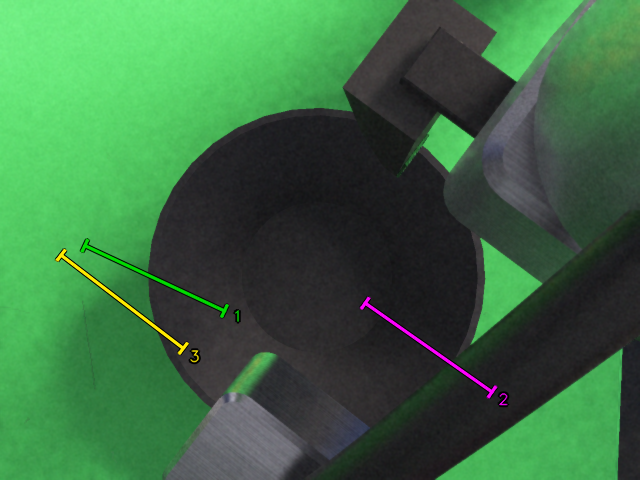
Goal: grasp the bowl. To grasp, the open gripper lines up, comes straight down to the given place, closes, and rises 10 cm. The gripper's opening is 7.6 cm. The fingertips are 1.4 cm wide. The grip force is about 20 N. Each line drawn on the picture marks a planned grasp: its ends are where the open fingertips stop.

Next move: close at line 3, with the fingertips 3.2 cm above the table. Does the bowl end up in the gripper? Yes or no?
No
